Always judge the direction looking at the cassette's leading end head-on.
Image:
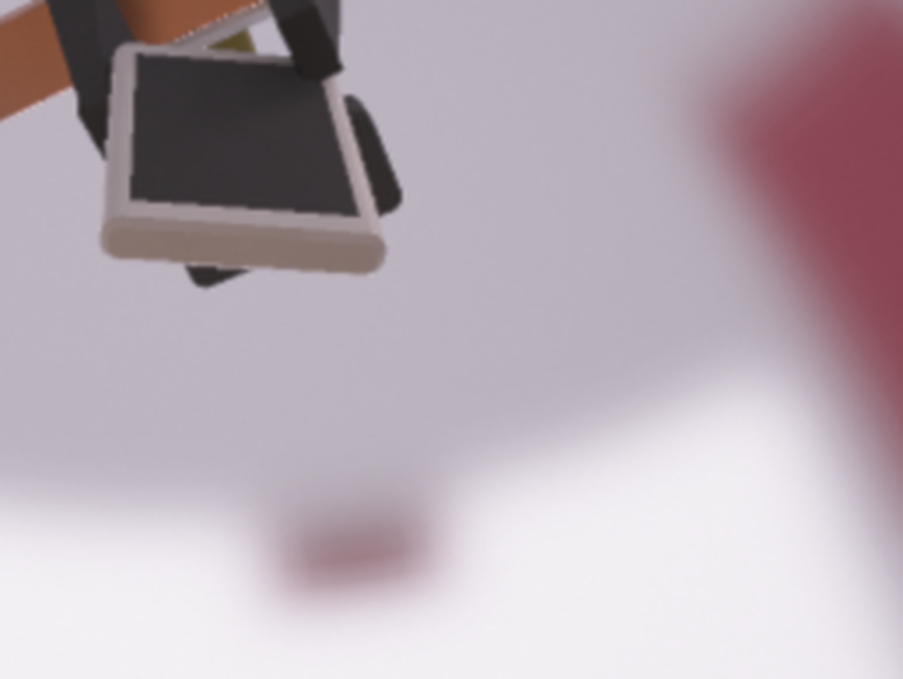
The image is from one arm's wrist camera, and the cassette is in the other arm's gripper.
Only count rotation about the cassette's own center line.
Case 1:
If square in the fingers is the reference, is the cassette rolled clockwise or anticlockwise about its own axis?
clockwise
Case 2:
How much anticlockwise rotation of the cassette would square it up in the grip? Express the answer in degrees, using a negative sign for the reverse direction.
31
